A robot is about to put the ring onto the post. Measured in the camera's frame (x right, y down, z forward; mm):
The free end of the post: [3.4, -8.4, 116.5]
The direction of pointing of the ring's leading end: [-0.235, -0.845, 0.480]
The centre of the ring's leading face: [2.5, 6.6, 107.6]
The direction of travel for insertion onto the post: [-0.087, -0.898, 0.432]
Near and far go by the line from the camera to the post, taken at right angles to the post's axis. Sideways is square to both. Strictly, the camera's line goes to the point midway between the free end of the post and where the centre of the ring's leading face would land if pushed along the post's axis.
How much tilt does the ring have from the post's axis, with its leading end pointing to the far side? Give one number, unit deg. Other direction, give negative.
3
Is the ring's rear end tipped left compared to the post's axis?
no
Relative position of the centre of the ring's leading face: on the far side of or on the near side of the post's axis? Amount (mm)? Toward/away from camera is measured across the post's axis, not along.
near side, 1.7 mm
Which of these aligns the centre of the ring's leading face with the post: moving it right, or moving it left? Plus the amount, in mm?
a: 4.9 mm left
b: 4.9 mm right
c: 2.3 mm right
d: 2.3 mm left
c
